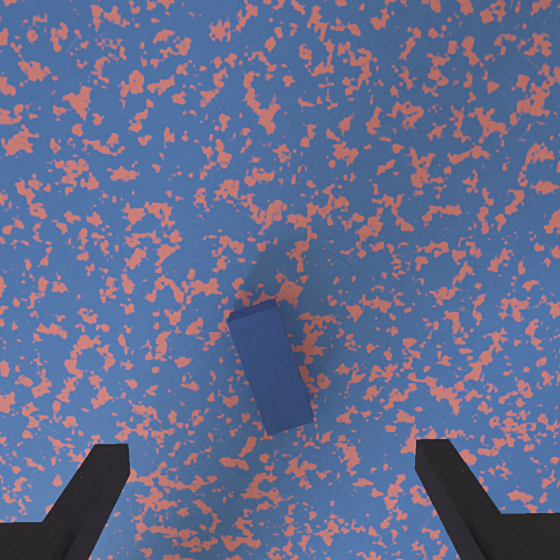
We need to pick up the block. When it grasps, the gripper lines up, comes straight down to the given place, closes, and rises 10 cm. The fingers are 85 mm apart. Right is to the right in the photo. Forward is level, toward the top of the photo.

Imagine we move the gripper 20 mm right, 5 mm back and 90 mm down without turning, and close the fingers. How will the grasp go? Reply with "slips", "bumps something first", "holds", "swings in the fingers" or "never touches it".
holds
